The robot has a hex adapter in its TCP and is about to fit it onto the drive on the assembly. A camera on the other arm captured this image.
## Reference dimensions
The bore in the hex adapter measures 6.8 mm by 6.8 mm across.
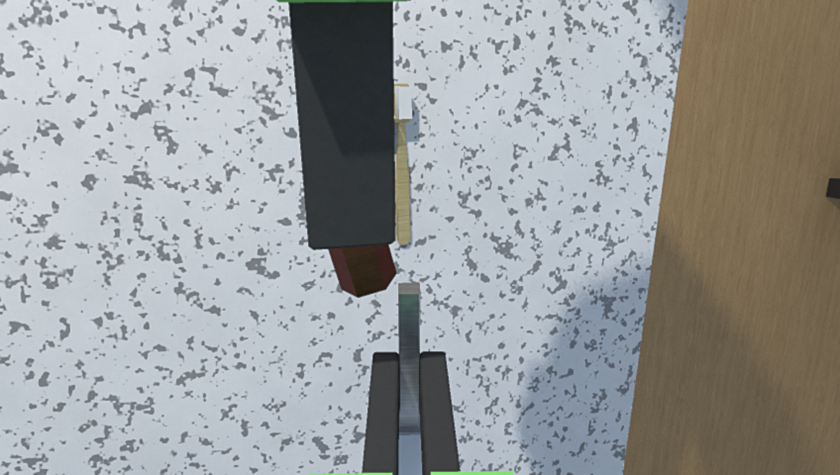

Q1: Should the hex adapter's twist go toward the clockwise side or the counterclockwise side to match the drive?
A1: clockwise
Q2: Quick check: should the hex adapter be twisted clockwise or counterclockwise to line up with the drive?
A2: clockwise
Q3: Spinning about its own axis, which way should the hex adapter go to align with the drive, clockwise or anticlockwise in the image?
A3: It should go clockwise.
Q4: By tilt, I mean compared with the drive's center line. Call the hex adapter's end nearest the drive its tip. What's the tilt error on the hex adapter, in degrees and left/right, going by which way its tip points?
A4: 13° right
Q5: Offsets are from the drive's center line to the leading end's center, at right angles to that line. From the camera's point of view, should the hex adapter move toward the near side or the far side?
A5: Toward the far side.
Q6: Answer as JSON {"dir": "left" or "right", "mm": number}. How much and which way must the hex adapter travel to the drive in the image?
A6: {"dir": "right", "mm": 11.1}
